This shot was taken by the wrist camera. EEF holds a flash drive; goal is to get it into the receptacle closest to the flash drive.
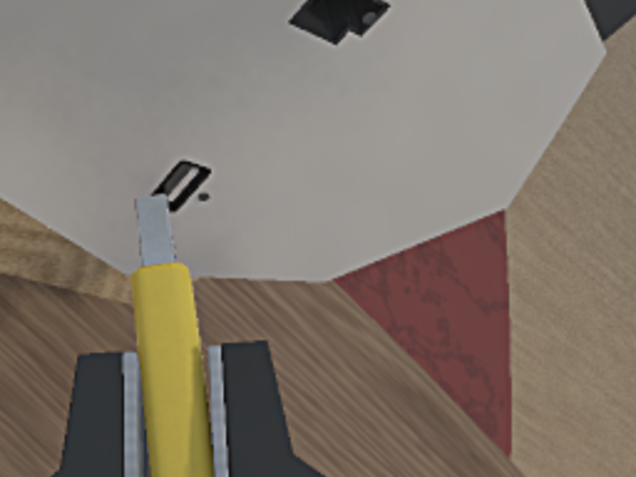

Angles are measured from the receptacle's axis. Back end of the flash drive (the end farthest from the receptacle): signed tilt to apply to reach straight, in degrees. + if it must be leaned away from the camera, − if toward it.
-6°
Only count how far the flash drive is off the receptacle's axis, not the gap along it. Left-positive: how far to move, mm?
-3.9 mm
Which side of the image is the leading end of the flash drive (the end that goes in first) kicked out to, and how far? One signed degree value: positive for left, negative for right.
4°
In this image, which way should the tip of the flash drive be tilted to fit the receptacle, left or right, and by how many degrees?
Right, 4 degrees
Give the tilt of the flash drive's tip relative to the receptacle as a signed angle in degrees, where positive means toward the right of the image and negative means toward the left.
-4°
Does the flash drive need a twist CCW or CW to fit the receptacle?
It needs a 35° twist CW.
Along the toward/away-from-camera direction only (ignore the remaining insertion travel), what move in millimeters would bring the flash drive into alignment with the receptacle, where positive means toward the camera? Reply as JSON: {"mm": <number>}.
{"mm": -14.2}
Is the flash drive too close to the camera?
Yes.
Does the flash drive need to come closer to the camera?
No.
